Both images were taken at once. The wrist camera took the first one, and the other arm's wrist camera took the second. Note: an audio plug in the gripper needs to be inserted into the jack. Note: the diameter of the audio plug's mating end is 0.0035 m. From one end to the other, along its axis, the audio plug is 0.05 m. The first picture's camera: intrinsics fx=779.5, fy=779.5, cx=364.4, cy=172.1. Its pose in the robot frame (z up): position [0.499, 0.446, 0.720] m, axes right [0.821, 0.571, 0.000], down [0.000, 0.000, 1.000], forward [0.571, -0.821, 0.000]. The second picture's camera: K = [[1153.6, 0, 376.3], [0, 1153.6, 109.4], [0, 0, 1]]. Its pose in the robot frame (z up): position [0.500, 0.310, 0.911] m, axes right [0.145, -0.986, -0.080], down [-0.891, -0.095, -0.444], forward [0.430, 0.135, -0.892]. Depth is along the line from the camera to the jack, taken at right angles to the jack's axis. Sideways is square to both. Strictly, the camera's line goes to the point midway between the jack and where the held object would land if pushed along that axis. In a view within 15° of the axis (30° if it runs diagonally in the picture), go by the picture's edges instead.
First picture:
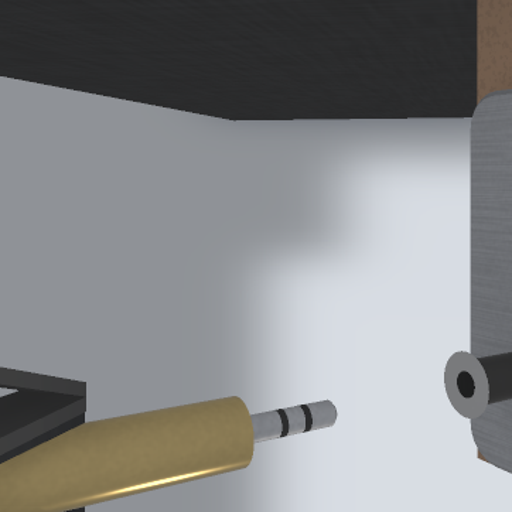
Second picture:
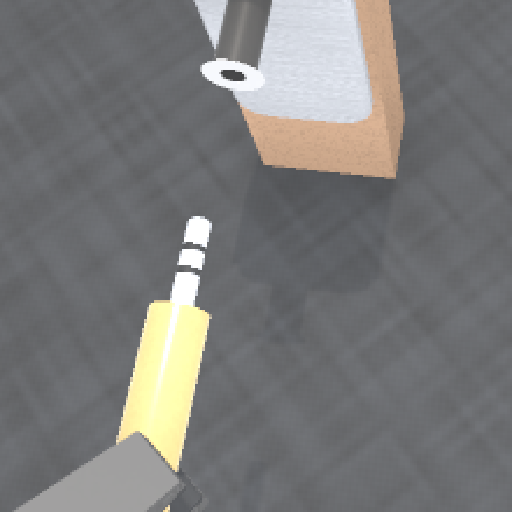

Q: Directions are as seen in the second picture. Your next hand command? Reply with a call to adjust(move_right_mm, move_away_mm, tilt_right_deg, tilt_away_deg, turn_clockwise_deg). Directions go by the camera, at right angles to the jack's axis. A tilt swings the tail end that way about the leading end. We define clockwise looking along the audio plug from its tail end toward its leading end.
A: adjust(0.0, 0.0, 0, 0, 0)
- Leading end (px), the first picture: [332, 412]
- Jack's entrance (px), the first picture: [465, 384]
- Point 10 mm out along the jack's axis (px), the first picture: [414, 395]
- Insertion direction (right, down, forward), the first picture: [0.82, 0.00, 0.57]
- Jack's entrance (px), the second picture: [233, 75]
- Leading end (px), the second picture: [200, 219]
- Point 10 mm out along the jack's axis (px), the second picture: [220, 132]
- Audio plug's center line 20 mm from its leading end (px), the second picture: [170, 352]
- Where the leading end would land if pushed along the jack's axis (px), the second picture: [233, 75]
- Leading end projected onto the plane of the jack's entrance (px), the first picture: [465, 384]
